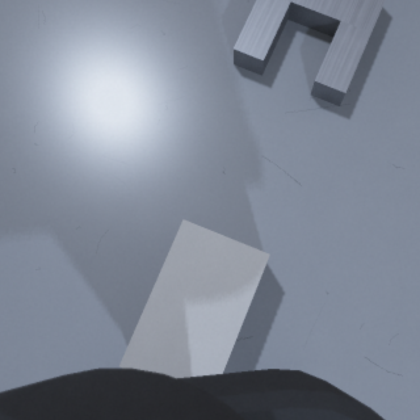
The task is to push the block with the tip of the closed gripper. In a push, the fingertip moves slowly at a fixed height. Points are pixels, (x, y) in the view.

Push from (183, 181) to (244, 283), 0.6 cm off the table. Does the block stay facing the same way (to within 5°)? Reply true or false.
false
